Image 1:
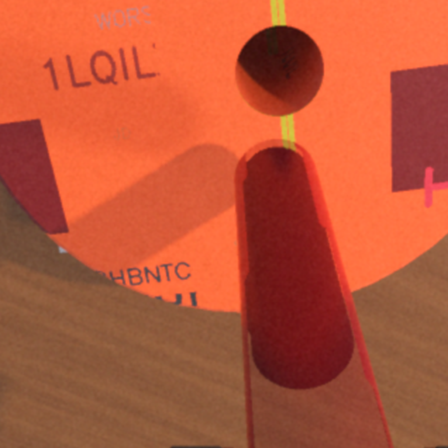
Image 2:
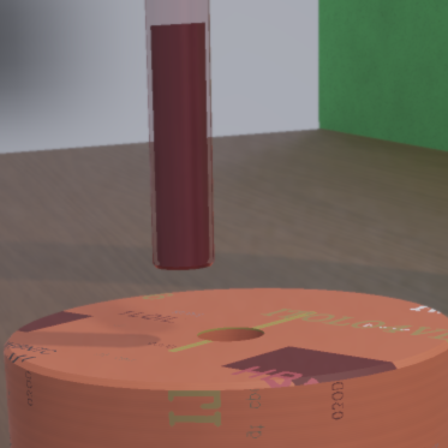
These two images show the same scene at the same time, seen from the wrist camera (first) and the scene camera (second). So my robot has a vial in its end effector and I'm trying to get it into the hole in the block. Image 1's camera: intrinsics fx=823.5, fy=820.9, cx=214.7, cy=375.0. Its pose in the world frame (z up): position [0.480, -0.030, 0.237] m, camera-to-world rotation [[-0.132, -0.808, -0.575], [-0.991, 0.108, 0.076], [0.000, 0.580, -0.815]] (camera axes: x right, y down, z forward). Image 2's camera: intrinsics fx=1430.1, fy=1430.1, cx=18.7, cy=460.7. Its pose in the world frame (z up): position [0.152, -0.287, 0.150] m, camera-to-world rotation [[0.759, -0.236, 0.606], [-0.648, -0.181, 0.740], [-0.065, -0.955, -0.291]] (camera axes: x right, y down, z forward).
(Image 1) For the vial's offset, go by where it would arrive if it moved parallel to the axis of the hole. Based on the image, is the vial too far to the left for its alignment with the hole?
Yes

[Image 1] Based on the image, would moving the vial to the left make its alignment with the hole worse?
Yes

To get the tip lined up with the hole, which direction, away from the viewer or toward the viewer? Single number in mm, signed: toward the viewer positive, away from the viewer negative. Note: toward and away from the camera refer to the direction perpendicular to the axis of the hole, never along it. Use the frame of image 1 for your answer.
+13

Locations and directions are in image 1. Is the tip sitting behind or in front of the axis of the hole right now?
behind
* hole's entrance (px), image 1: (279, 72)
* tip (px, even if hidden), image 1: (275, 177)
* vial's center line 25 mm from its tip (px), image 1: (284, 234)
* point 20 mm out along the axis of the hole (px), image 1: (286, 103)
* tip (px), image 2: (183, 265)
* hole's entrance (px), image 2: (230, 334)
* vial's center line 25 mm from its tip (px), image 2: (181, 166)
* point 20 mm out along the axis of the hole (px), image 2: (228, 258)
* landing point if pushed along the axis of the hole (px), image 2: (185, 342)
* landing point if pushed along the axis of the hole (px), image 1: (269, 141)

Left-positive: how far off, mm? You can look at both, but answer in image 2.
12 mm

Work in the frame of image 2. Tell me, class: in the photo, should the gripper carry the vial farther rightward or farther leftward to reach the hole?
It should carry it farther rightward.
